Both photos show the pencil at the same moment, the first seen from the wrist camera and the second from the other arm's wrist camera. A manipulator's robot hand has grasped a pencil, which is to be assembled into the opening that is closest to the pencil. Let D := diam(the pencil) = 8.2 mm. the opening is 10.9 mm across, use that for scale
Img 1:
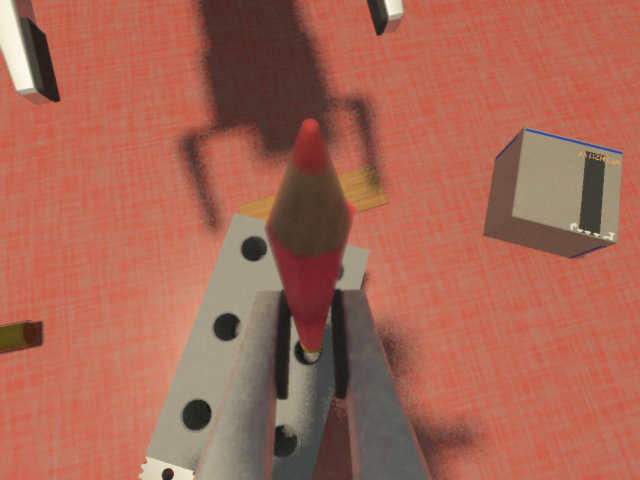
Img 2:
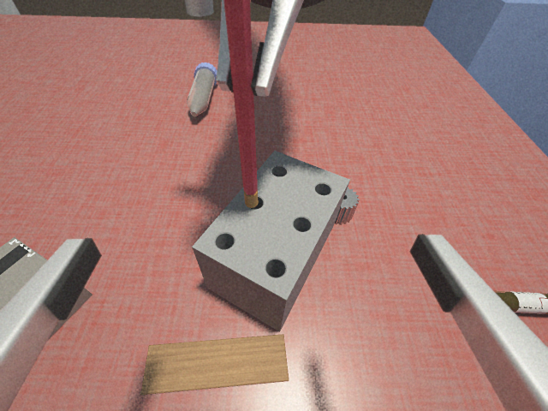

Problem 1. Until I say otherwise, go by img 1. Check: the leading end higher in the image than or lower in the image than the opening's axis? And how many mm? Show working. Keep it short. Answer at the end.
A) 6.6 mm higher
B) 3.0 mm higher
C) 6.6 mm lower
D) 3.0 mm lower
Leading end at (311, 342), opening at (308, 350)
Gap along the axis ≈ 1.8 mm
Pushed straight in, it lands at (311, 342)
Its miss has a component of 7.9 px up in the image
Scale that way ≈ 2.65 px/mm
Offset = 7.9 / 2.65 = 3.0 mm
So: B

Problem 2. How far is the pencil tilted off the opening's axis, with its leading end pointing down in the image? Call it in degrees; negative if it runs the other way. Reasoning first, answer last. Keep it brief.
Leading end at (311, 342)
50 mm back along its center line: (311, 325)
If it were straight, that would be at (310, 339)
The difference has a component of 13.2 px up in the image
At about 3.9 px/mm, that's 13.2 / 3.9 = 3.4 mm
Its back end leans asin(3.4 / 50) = 4° that way, so its leading end points down in the image
So: +4

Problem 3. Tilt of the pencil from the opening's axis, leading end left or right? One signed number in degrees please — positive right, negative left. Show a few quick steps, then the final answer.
Leading end at (311, 342)
50 mm back along its center line: (311, 325)
If it were straight, that would be at (310, 339)
The difference has a component of 0.4 px right
At about 3.8 px/mm, that's 0.4 / 3.8 = 0.1 mm
Its back end leans asin(0.1 / 50) = 0° that way
So: 0

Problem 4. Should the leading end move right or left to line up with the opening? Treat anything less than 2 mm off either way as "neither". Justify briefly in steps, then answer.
Leading end at (311, 342), opening at (308, 350)
Gap along the axis ≈ 1.8 mm
Pushed straight in, it lands at (311, 342)
Its miss has a component of 3.4 px right
Scale that way ≈ 2.56 px/mm
Offset = 3.4 / 2.56 = 1.3 mm
So: neither
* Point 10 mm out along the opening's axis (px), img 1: (307, 350)
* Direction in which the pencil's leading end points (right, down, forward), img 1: [-0.03, 0.33, 0.94]
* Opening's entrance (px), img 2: (254, 202)
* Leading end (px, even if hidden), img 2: (251, 203)
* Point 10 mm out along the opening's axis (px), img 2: (254, 191)
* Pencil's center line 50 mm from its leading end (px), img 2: (247, 143)
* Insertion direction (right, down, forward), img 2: [-0.02, 0.63, 0.77]
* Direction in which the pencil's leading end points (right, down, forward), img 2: [0.00, 0.58, 0.81]
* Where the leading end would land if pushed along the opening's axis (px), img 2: (251, 205)
